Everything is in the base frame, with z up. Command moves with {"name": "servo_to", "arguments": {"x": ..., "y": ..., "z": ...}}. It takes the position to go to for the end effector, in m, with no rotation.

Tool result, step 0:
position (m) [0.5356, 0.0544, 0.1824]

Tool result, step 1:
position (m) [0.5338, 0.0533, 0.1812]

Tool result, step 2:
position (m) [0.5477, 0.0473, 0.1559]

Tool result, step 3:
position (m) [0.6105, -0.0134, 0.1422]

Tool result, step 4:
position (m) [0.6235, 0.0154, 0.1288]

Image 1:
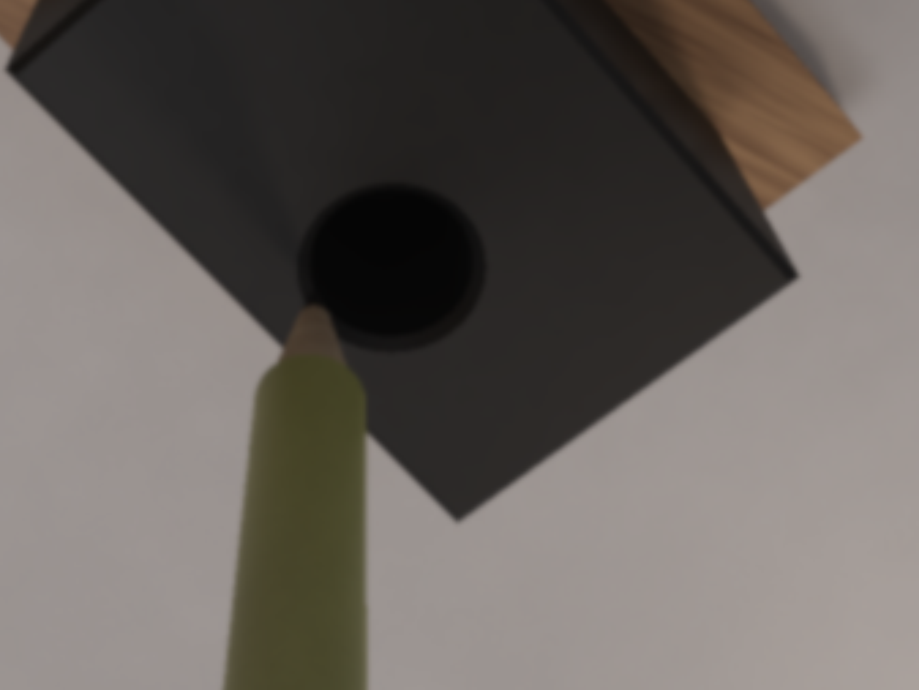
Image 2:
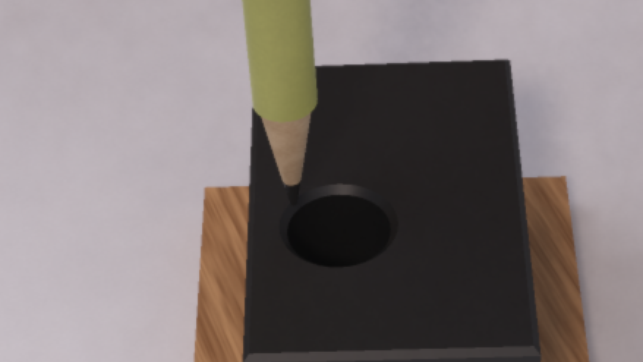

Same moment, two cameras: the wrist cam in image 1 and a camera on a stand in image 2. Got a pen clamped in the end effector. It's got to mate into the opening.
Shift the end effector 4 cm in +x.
{"name": "servo_to", "arguments": {"x": 0.6635, "y": 0.0154, "z": 0.1288}}

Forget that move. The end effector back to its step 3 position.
{"name": "servo_to", "arguments": {"x": 0.6105, "y": -0.0134, "z": 0.1422}}
